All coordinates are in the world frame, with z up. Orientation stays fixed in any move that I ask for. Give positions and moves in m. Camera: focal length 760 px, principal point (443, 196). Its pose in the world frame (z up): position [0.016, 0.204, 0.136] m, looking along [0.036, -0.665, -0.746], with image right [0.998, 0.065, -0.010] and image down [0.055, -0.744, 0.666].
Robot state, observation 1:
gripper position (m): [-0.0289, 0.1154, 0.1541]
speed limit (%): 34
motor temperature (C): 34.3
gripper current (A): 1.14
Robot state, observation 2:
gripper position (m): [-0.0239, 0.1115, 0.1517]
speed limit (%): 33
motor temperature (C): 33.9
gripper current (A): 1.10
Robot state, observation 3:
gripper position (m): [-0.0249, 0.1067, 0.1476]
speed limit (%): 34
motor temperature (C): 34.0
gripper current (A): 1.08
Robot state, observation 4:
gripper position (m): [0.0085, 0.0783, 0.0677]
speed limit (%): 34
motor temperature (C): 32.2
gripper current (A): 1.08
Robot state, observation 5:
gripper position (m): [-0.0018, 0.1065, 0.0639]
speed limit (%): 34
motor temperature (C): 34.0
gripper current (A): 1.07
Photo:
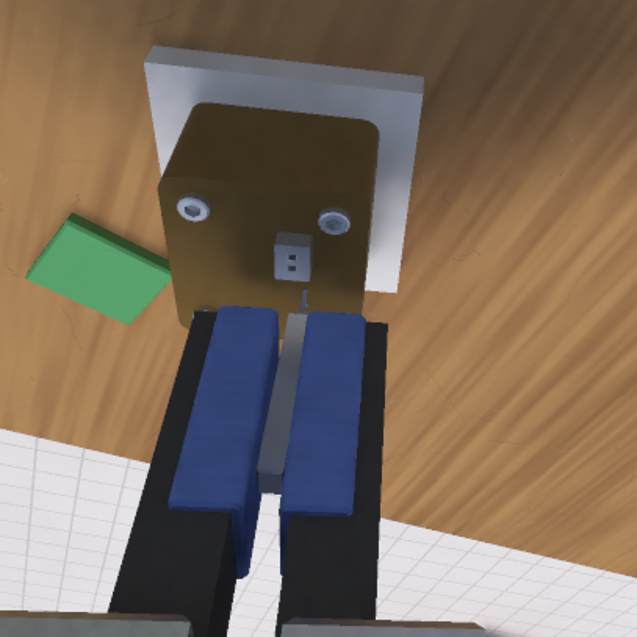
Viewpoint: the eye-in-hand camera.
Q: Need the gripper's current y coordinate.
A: 0.1065
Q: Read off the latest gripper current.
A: 1.07 A
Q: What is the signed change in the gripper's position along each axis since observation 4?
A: [-0.0103, 0.0282, -0.0038]
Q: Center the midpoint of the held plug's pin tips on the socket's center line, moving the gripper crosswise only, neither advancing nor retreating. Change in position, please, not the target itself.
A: [-0.0021, 0.0060, 0.0000]
